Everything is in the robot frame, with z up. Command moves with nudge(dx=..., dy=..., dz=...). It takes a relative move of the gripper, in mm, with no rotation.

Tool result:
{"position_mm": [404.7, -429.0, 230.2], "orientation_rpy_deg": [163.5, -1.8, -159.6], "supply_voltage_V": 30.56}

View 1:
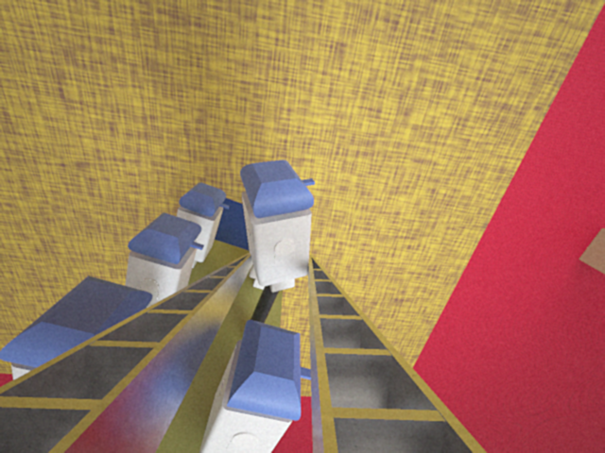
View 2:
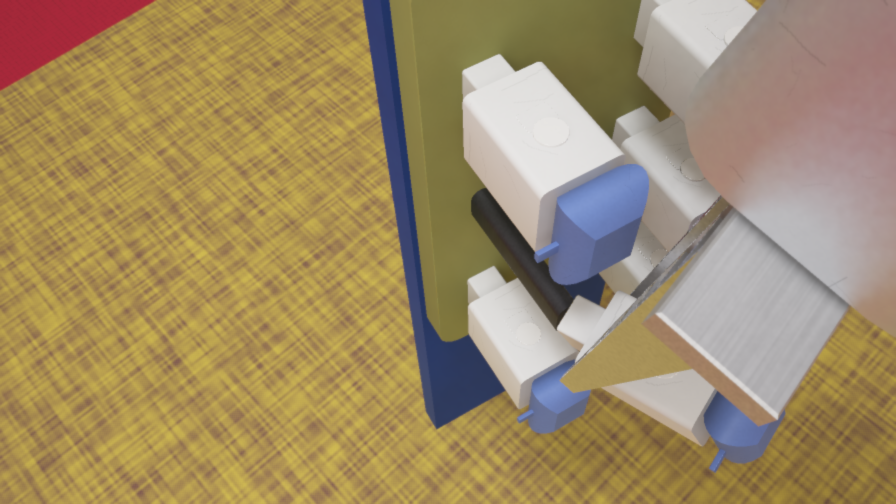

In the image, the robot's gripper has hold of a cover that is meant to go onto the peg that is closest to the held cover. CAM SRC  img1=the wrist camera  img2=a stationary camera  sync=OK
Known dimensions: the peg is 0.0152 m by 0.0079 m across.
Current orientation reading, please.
[163.5, -1.8, -159.6]
